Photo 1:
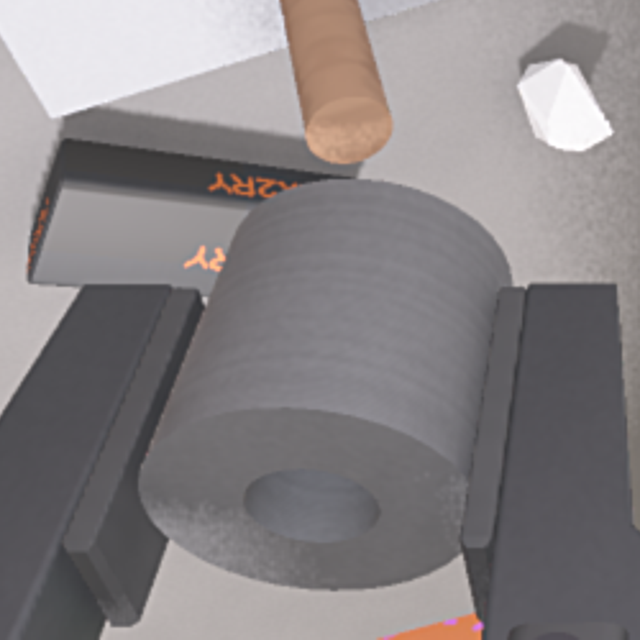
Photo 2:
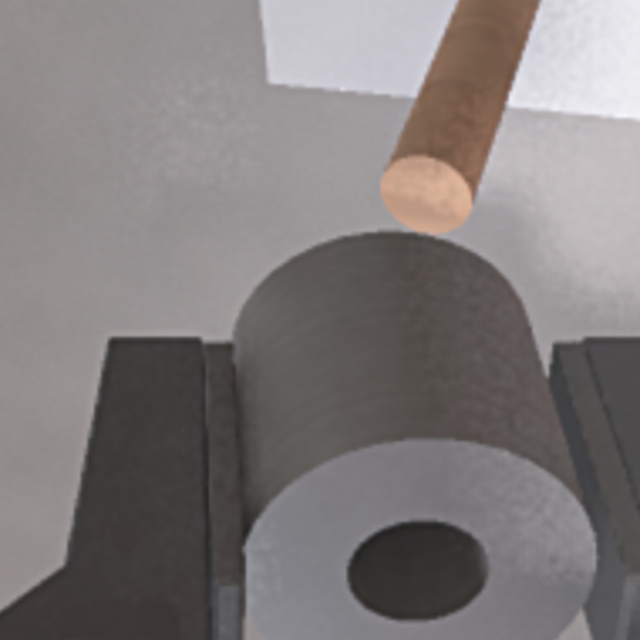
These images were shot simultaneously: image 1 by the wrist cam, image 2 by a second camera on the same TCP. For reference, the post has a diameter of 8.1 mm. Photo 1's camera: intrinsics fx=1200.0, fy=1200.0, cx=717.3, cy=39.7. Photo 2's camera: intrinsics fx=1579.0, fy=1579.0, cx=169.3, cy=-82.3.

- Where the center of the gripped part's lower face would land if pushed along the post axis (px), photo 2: (435, 200)
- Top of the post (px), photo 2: (425, 195)
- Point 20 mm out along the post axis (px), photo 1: (385, 277)
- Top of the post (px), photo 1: (350, 130)
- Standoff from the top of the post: 19.7 mm
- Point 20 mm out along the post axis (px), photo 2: (367, 346)
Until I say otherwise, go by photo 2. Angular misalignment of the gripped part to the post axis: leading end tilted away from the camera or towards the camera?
Away
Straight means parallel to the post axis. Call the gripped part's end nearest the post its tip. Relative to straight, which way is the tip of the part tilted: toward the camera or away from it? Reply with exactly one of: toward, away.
away
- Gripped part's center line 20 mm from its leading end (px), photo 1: (315, 494)
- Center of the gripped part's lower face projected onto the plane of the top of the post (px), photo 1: (340, 130)
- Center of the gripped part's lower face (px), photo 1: (373, 275)
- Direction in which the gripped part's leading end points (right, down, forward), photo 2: [0.00, -0.44, 0.90]
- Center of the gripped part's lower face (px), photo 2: (379, 349)
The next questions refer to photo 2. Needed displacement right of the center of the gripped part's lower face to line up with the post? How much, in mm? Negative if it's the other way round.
-0.9
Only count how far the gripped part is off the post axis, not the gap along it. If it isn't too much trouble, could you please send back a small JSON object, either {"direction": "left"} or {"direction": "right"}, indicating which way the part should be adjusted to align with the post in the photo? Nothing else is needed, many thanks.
{"direction": "left"}
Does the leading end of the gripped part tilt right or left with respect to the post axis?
Left
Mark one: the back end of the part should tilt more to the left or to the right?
left
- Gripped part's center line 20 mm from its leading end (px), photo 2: (416, 560)
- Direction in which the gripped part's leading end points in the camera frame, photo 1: [-0.02, -0.62, 0.79]
